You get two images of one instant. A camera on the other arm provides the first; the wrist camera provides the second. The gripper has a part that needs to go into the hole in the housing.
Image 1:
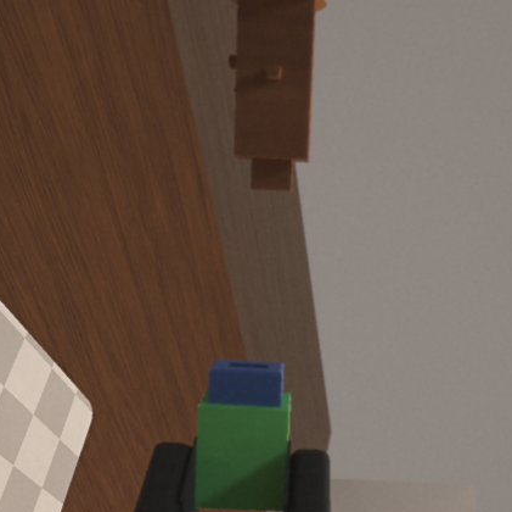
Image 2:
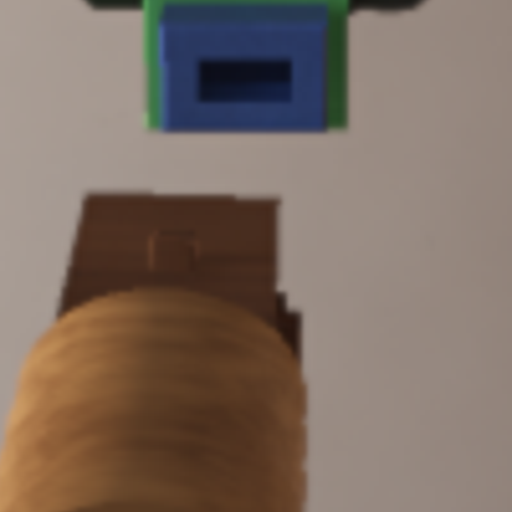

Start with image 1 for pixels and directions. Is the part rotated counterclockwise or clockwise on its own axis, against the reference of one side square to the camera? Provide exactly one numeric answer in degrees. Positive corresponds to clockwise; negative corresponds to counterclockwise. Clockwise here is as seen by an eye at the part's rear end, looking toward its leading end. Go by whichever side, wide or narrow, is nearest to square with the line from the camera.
5

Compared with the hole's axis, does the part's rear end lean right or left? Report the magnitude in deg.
left, 1 degree

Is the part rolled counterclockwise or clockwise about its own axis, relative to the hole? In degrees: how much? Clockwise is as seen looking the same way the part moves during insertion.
clockwise, 2 degrees

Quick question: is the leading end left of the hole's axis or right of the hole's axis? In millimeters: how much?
right, 2.7 mm

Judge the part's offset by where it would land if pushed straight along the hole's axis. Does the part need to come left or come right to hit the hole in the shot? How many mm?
Left, 2.7 mm
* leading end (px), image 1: (271, 190)
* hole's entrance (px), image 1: (247, 365)
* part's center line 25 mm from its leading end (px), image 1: (277, 26)
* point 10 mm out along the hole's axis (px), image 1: (250, 307)
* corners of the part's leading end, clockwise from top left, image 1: (250, 189), (290, 191), (291, 191), (252, 189)
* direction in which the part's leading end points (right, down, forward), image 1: [-0.05, 0.98, 0.20]
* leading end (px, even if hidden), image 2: (185, 220)
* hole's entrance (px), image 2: (244, 80)
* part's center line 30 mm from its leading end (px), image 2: (161, 412)
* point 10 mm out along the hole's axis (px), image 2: (239, 123)
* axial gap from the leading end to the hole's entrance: 29.4 mm
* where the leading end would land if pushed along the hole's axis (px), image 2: (207, 81)
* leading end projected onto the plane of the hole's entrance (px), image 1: (263, 366)
